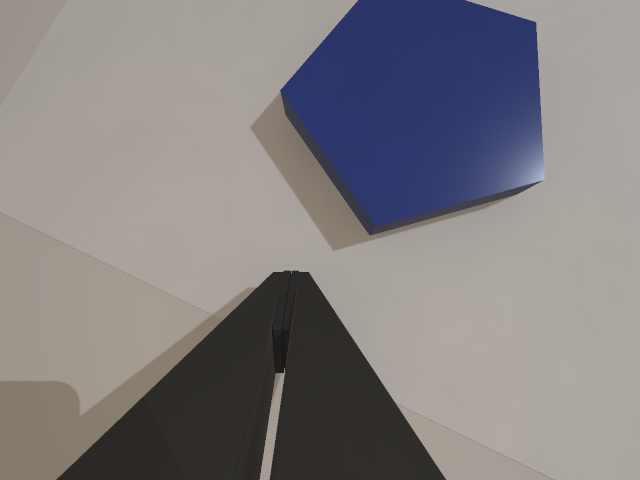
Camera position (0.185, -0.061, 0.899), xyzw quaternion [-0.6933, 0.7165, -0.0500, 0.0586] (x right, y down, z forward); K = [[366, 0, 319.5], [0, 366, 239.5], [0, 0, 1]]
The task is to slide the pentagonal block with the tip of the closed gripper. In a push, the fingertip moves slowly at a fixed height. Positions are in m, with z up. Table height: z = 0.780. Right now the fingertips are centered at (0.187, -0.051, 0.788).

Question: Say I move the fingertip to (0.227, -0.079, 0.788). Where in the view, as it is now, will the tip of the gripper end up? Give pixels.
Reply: (379, 162)

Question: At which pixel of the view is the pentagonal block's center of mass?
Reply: (416, 107)

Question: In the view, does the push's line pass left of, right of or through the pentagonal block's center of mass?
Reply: Through it

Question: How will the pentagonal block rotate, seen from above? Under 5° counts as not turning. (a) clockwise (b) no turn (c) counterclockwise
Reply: b
